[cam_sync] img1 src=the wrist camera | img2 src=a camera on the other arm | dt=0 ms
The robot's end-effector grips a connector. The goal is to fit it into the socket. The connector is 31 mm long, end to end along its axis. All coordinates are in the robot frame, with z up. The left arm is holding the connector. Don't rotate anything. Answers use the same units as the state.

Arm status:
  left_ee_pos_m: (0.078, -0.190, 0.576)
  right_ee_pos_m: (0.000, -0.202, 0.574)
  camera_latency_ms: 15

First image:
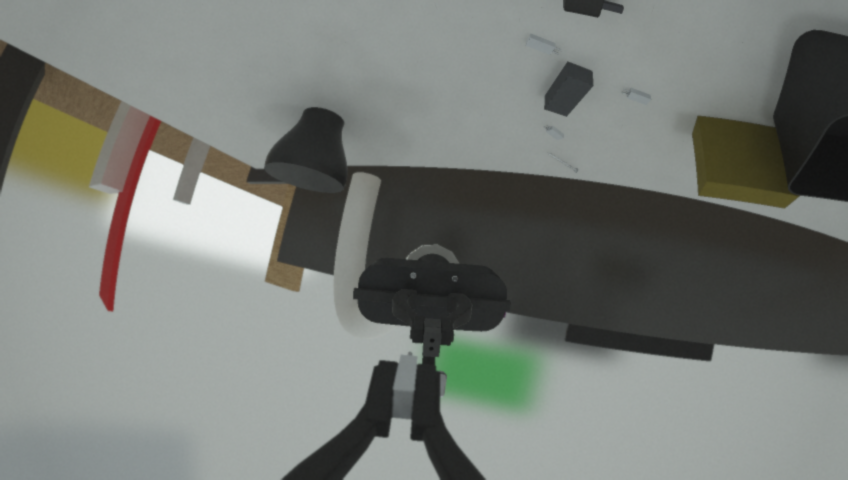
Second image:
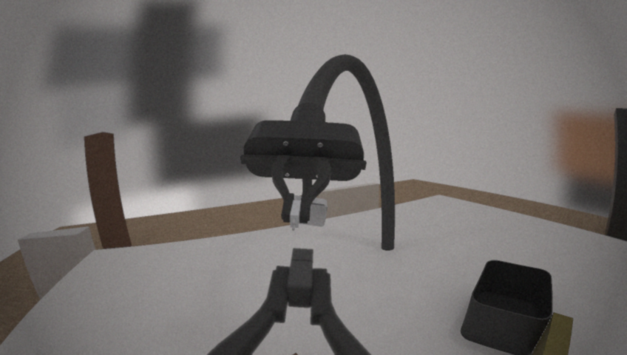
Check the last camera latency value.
15 ms
